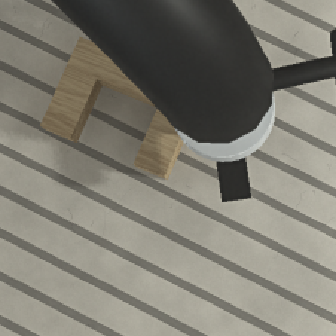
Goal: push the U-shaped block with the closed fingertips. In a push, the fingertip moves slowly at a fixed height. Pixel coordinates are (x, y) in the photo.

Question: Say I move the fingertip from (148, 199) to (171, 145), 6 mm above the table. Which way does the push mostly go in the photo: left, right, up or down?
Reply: up

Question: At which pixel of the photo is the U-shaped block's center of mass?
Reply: (127, 101)

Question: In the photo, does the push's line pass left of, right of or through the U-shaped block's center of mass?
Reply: Right of it

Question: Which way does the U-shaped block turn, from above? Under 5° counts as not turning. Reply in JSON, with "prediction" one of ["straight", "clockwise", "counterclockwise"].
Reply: {"prediction": "counterclockwise"}
